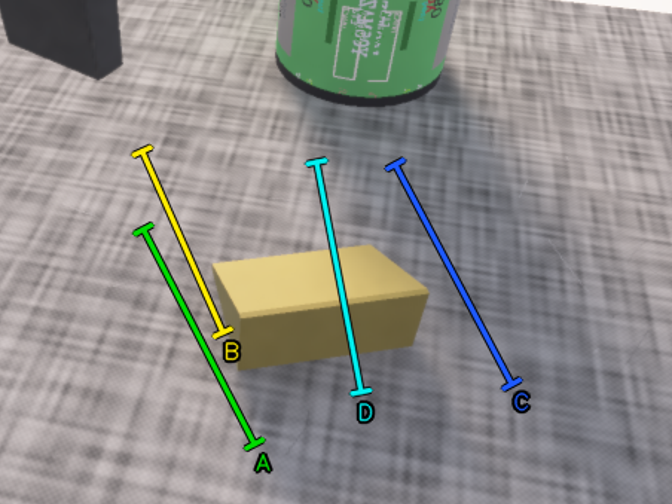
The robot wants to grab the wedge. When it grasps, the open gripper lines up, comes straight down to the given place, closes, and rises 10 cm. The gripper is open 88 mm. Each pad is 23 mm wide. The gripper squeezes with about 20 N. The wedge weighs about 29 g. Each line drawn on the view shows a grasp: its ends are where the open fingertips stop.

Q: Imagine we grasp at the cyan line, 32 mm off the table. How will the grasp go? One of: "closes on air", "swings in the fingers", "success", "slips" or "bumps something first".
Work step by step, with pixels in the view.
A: Open fingertips: (316, 162) and (361, 391)
Way in: clear.
Between the pads: nothing. They close 8 mm short of it.
Answer: closes on air
